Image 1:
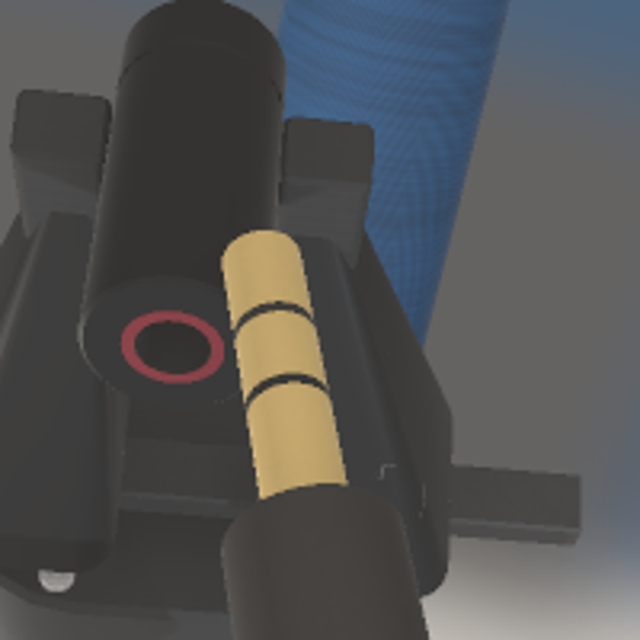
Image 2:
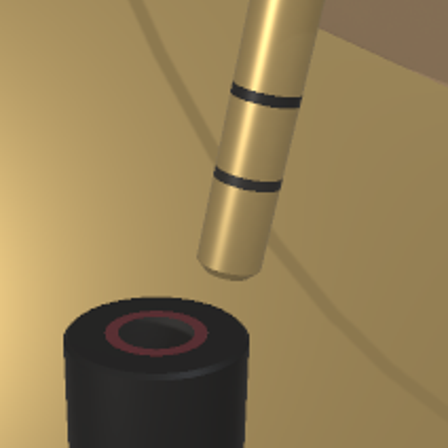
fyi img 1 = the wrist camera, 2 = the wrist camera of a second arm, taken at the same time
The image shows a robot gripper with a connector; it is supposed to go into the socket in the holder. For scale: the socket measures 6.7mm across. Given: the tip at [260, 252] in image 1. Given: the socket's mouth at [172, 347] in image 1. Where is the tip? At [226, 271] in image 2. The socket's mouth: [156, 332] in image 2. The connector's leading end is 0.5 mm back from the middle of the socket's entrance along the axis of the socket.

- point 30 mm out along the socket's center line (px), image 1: [140, 636]
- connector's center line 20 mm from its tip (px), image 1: [293, 437]
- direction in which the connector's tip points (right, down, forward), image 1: [-0.17, -0.79, 0.58]
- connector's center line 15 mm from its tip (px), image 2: [261, 115]
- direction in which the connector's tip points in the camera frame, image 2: [-0.18, 0.85, 0.50]
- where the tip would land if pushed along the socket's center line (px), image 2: [226, 276]
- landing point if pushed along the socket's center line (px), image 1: [260, 248]
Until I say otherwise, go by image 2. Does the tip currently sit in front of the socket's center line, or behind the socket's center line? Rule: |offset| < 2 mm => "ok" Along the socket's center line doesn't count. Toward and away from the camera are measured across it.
behind
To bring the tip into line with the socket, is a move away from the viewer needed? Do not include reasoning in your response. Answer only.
no
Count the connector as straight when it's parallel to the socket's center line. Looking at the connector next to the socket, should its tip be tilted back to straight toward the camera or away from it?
Its tip should be tilted back away from the camera.
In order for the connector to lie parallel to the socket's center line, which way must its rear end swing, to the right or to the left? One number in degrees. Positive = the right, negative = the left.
-10.0
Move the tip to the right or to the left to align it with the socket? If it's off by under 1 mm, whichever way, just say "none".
left
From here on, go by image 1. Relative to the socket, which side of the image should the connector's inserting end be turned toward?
Right
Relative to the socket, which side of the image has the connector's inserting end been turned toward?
Left
